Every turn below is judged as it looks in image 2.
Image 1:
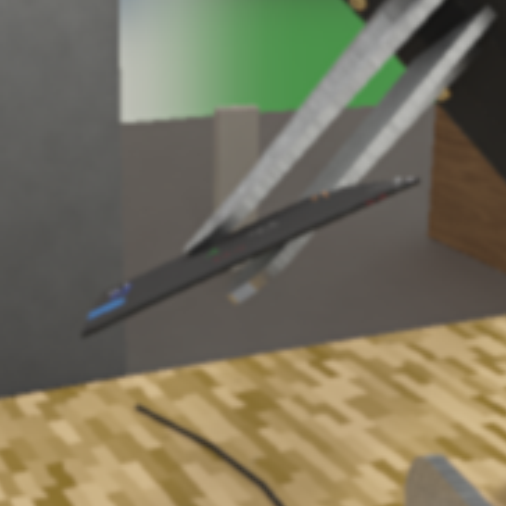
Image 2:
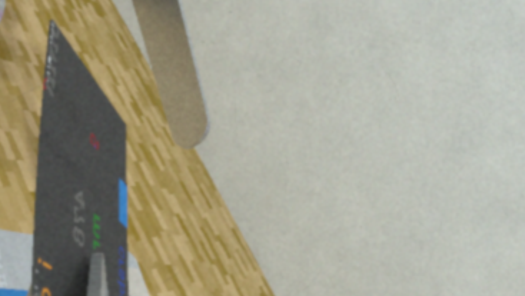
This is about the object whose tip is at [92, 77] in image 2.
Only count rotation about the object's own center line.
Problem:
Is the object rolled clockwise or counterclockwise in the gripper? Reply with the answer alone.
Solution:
Counterclockwise
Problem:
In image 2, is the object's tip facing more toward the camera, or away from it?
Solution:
Away
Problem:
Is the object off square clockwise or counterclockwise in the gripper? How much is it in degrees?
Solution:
19 degrees counterclockwise
